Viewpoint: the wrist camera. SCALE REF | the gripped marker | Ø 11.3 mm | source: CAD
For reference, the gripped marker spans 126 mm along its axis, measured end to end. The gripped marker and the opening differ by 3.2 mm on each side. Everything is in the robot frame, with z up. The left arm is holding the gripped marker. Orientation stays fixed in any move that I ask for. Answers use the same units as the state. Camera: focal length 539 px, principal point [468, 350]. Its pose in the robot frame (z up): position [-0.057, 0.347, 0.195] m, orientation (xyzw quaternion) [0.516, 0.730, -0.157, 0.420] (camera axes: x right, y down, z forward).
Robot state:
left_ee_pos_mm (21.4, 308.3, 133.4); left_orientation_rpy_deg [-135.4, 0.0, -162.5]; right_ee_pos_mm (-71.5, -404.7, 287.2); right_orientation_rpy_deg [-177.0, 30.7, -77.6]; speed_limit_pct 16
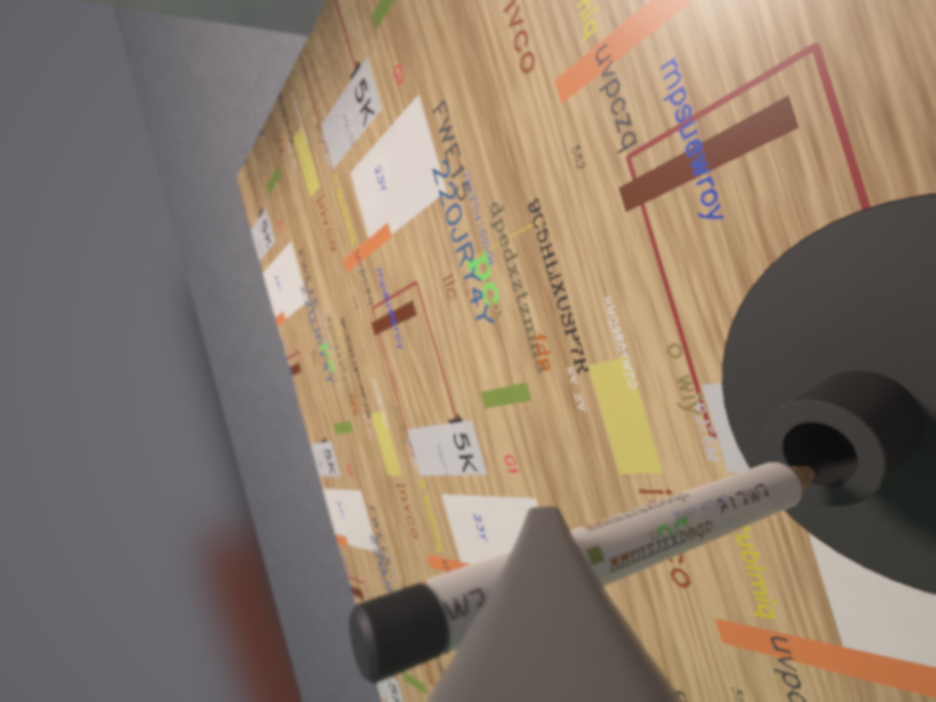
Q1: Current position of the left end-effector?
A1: (21.4, 308.3, 133.4)
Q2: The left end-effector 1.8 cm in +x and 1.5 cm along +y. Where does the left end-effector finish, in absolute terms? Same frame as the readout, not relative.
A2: (39.4, 323.3, 133.4)
